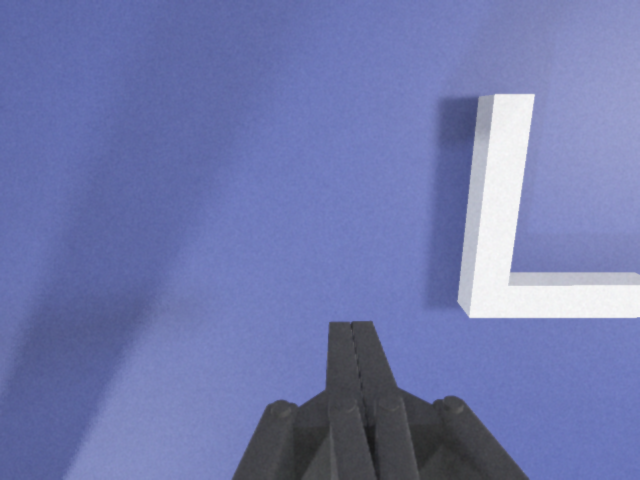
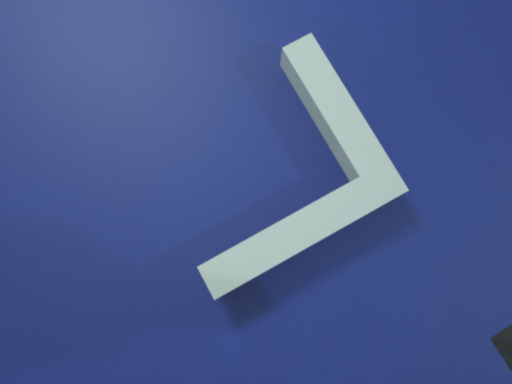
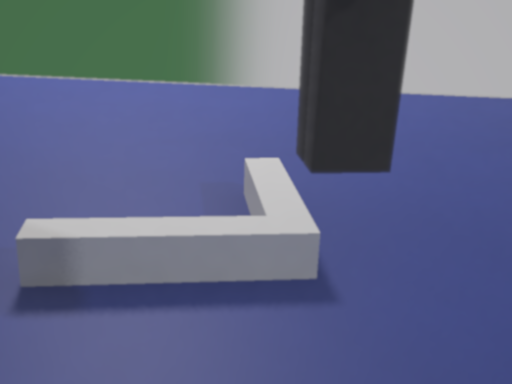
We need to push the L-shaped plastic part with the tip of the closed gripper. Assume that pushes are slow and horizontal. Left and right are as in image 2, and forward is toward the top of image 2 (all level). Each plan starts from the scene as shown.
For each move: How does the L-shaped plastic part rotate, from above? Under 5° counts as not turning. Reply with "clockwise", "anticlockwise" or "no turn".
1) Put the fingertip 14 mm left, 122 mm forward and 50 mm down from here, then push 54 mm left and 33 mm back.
anticlockwise
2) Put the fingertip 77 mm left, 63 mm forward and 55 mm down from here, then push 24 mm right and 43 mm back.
anticlockwise
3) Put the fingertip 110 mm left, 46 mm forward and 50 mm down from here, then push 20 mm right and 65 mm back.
anticlockwise
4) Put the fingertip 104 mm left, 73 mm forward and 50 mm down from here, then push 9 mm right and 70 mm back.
anticlockwise
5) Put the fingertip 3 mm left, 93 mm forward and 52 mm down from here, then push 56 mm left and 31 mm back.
no turn
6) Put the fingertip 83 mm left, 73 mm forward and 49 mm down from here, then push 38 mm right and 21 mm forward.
clockwise
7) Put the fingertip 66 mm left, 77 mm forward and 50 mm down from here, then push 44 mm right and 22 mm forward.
clockwise
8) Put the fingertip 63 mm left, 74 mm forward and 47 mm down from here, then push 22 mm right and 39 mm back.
no turn
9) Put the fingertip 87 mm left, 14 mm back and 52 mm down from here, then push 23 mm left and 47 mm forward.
clockwise
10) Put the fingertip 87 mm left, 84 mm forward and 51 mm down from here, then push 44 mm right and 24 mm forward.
clockwise
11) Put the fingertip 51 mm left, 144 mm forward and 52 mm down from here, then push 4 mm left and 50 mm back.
anticlockwise
